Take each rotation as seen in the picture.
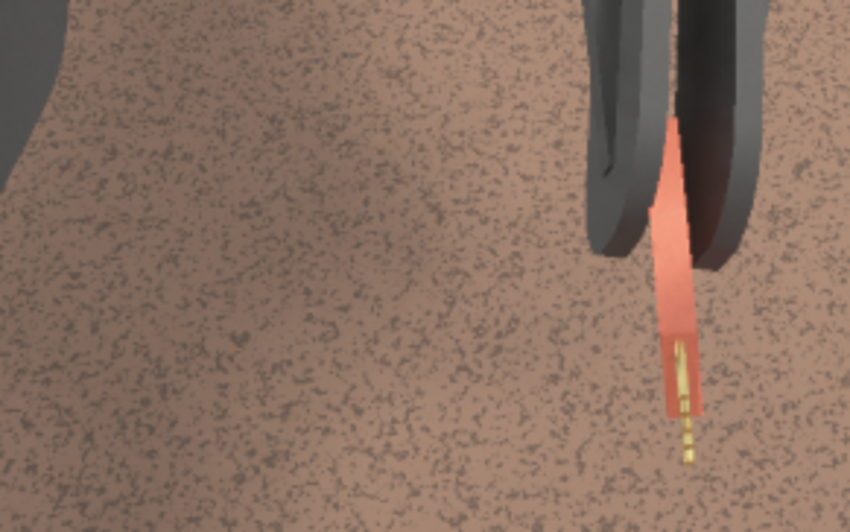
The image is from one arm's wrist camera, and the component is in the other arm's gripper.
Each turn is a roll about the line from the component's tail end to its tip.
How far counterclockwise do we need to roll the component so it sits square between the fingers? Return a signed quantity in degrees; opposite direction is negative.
-19
